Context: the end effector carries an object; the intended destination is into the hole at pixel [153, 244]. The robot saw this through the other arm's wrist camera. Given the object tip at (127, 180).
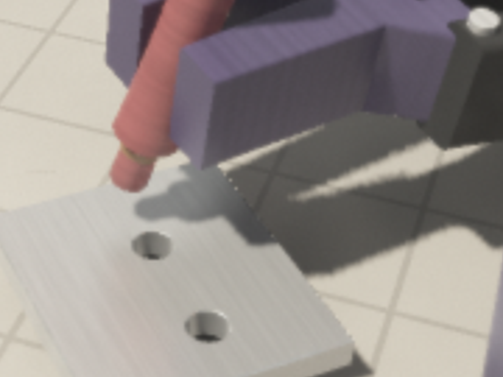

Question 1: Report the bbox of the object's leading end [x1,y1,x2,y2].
[108, 166, 146, 193]
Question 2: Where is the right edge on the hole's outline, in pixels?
(173, 245)
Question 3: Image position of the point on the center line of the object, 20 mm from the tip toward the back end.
(165, 87)
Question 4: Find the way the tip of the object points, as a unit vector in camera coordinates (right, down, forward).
[-0.30, 0.70, 0.64]
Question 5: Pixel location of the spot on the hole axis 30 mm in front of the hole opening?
(158, 100)
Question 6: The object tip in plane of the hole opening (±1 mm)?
No
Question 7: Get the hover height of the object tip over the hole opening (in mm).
8.1
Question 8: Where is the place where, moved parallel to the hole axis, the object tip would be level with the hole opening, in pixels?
(127, 216)
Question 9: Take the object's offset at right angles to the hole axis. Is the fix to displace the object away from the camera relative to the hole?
No
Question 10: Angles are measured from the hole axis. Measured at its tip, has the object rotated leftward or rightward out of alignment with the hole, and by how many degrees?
Leftward, 16°
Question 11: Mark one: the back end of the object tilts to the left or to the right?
right
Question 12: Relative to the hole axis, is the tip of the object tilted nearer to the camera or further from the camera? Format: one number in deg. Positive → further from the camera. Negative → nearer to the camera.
-1
